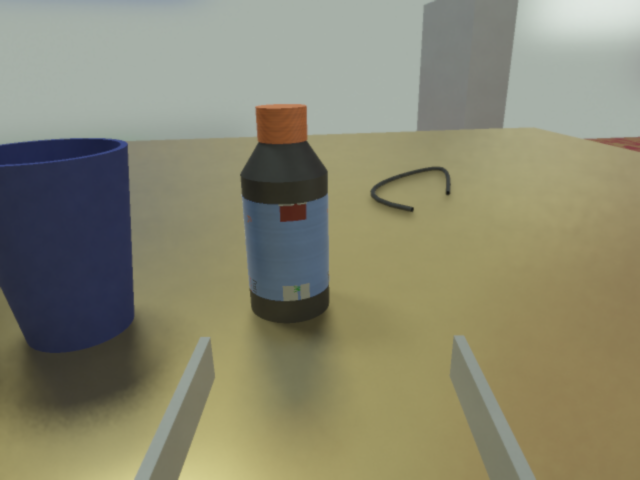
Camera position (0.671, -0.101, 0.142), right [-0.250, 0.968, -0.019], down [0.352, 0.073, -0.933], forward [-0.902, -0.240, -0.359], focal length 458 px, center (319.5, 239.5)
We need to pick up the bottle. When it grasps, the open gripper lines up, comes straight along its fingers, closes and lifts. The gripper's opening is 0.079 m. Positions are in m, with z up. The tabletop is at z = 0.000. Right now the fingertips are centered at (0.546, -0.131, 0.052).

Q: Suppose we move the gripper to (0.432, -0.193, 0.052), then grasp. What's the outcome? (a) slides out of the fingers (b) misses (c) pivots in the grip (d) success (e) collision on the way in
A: d

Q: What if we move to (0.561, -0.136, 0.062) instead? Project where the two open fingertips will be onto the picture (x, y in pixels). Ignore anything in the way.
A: (173, 352) and (438, 350)

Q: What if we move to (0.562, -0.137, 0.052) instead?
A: (173, 383) and (432, 382)
